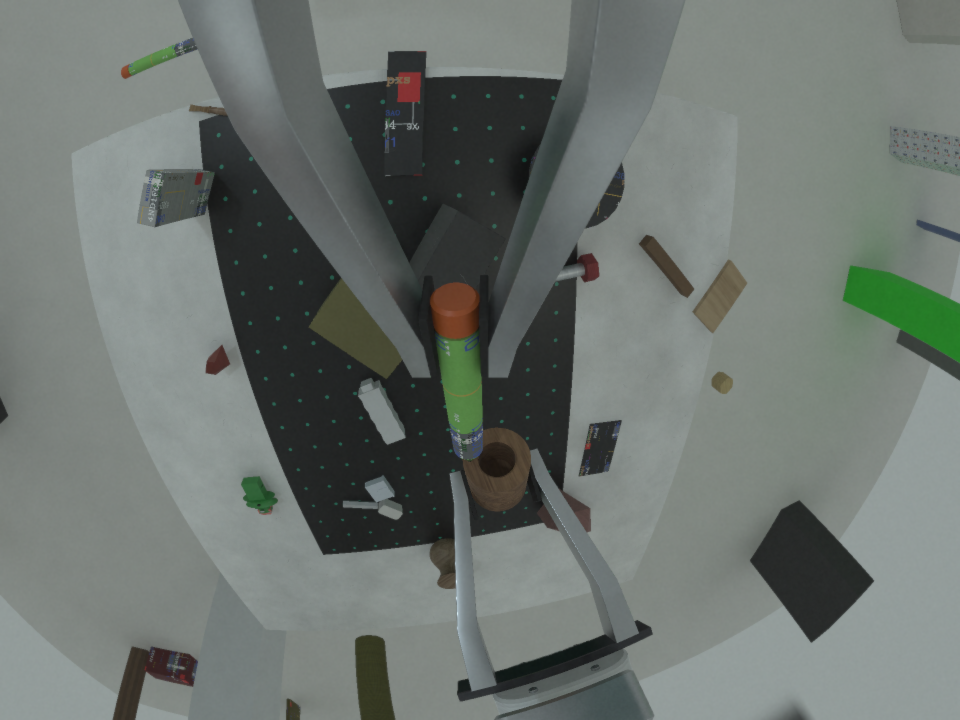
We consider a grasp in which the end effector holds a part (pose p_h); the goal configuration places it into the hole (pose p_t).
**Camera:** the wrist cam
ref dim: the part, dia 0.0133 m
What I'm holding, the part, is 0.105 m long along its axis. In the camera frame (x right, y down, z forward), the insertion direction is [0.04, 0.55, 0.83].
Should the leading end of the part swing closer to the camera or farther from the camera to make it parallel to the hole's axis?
Farther

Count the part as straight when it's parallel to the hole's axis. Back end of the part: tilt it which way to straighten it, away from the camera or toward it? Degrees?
Toward the camera, 4°

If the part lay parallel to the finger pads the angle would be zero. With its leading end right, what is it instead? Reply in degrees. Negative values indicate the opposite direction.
0
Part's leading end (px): (469, 460)
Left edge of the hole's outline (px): (478, 460)
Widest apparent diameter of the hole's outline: 38 px
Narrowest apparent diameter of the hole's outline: 35 px
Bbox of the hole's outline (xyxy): [478, 441, 515, 476]
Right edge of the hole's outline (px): (515, 456)
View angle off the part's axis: 24°
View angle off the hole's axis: 20°
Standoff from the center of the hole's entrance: 1.5 mm
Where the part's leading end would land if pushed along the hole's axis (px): (469, 461)
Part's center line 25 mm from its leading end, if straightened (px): (465, 441)
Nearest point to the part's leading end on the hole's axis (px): (496, 457)
